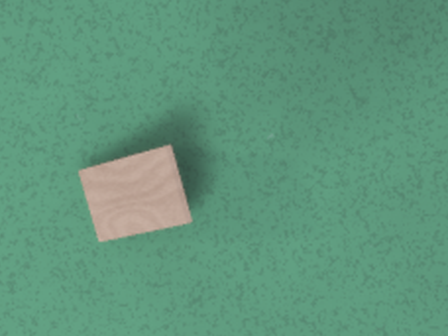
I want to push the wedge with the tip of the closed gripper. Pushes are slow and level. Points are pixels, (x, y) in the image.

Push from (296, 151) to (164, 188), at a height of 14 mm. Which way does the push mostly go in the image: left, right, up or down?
left

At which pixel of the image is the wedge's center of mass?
(145, 191)

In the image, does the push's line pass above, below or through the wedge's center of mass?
Through it

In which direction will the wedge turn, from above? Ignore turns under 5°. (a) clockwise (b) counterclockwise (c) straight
c
